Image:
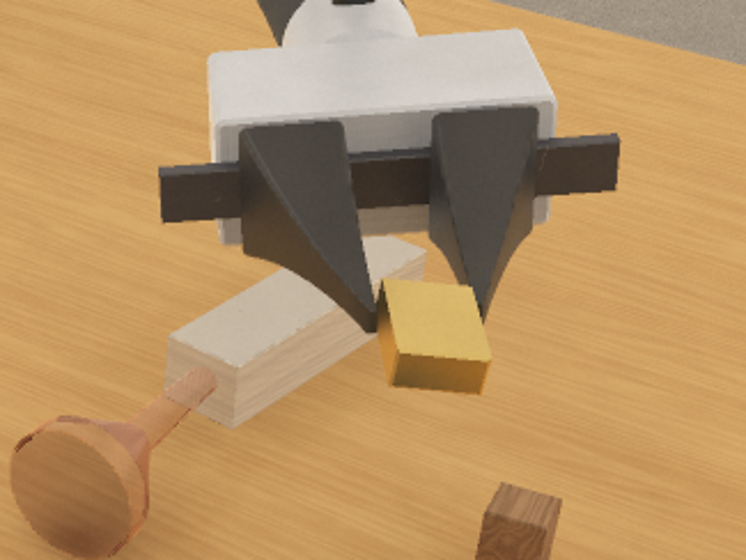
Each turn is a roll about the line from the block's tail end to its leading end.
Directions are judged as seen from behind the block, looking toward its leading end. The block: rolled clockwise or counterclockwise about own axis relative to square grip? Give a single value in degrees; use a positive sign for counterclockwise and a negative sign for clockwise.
11

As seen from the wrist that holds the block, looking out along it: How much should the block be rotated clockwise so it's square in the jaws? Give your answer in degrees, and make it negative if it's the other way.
11

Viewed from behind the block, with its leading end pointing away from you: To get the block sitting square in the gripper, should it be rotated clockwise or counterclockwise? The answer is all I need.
clockwise
